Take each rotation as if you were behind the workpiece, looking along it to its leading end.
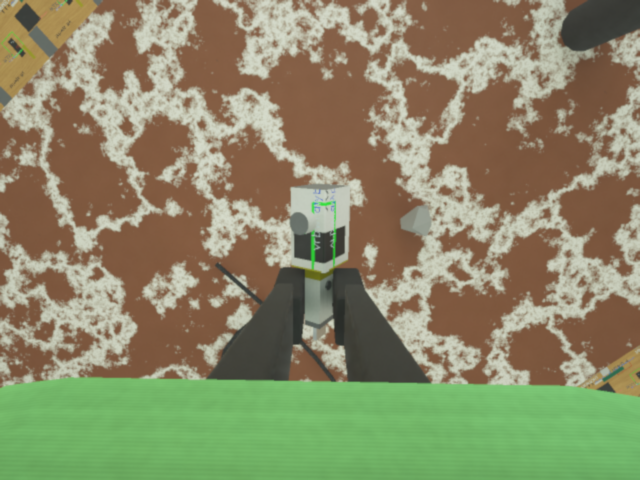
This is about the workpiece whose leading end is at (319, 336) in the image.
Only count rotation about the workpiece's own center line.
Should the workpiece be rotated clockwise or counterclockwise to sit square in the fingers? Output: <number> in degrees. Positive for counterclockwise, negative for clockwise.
+31.6
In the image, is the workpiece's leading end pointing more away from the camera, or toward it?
Away
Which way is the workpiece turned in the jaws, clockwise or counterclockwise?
Clockwise
